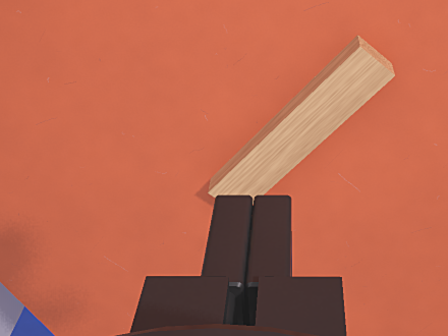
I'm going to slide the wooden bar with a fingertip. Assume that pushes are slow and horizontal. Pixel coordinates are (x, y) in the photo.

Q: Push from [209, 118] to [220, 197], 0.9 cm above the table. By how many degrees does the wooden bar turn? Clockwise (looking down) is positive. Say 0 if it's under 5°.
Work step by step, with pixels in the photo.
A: In the photo, it goes mostly down.
The center of mass is at [295, 130].
The push's line passes left of the center of mass.
Pushing down, left of the center of mass, turns it counterclockwise.
Answer: -15
